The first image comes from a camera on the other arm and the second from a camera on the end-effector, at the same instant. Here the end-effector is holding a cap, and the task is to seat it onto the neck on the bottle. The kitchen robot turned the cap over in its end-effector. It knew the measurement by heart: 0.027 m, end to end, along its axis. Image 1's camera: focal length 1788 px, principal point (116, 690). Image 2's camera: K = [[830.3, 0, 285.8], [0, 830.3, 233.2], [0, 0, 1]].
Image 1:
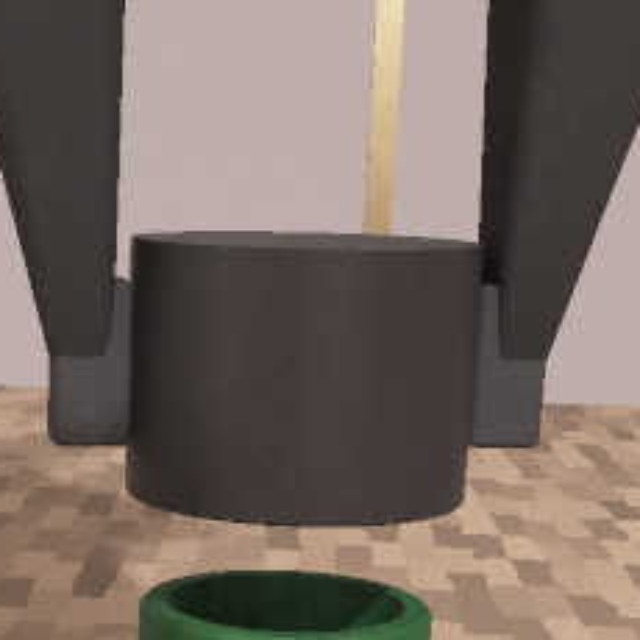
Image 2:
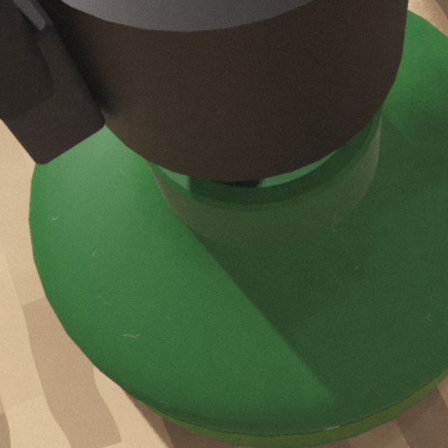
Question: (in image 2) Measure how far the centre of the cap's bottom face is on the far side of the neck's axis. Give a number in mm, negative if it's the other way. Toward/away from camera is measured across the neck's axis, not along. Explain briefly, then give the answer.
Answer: Image 2: lower end at (240, 35), neck at (255, 92)
Image 1: lower end at (293, 493), neck at (285, 601)
Let g be the gap along the axis, d the offset away from image 2's camera, and s the offset to the right in image 2
s ≈ -0.4 mm
In image 2 it looks 6.5 mm out along the axis: 0.53 g + 0.85 d = 6.5
In image 1 it looks 11.7 mm out along the axis: 0.97 g - 0.23 d + 0.05 s = 11.7
Solving: g = 12.1 mm, d = 0.1 mm
=> 0.1
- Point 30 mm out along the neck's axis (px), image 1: (298, 326)
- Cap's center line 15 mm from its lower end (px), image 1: (300, 354)
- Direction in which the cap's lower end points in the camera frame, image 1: [-0.02, 0.96, 0.29]
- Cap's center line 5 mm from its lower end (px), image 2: (235, 8)
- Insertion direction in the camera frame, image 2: [0.07, 0.37, 0.93]
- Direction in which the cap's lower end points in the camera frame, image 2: [0.07, 0.37, 0.93]
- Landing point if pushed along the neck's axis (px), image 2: (251, 91)
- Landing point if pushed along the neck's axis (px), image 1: (288, 602)
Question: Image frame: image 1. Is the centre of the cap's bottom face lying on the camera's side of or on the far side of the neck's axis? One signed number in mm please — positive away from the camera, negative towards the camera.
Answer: -0.2
